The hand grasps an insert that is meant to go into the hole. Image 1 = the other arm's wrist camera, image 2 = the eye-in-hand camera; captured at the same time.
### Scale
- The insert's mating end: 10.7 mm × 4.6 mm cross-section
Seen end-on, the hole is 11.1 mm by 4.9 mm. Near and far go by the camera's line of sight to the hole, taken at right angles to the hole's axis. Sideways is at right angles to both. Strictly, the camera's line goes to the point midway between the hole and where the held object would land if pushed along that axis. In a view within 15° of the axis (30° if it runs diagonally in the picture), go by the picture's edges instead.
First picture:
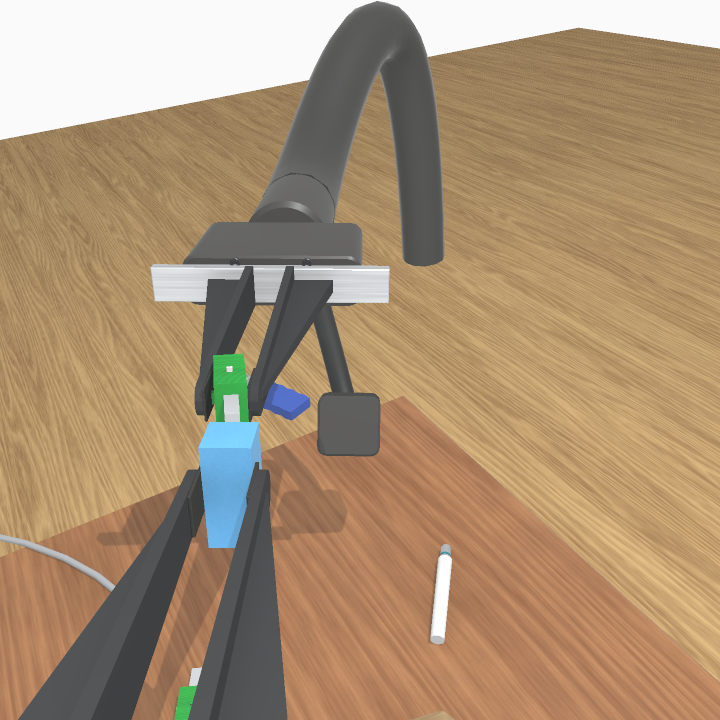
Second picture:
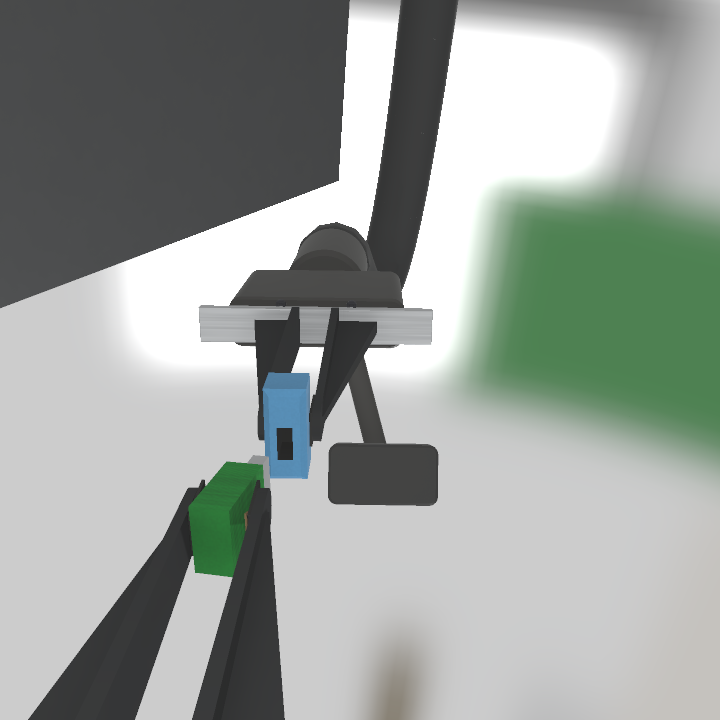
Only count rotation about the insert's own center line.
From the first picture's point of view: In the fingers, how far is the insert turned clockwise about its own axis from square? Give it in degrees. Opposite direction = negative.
1

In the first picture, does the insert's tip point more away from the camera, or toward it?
Toward
